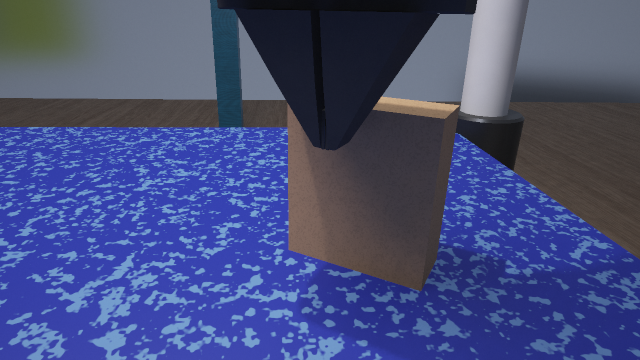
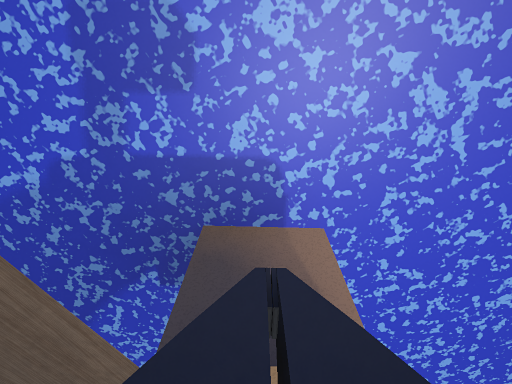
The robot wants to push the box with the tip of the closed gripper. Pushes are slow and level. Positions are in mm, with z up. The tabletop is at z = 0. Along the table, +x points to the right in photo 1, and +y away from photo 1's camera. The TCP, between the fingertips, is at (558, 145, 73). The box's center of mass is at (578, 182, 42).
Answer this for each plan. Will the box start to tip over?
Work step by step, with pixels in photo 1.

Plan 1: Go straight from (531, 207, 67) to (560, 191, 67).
Center of mass: (366, 184)
Path: (277, 121) to (332, 130)
The push is 67 mm up, and the edge of the base is 37 mm past the center of mass.
Tipping takes table friction over about 0.6, and most tables have less.
Answer: No
